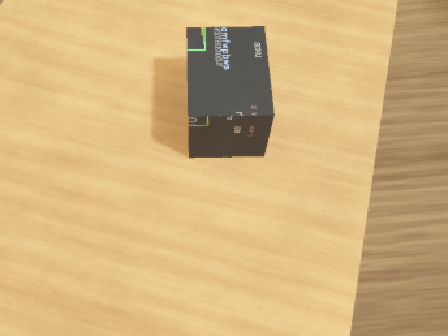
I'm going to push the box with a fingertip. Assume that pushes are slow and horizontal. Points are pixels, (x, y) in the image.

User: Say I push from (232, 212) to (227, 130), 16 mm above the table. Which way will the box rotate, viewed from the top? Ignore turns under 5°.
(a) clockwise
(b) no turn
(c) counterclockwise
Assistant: b
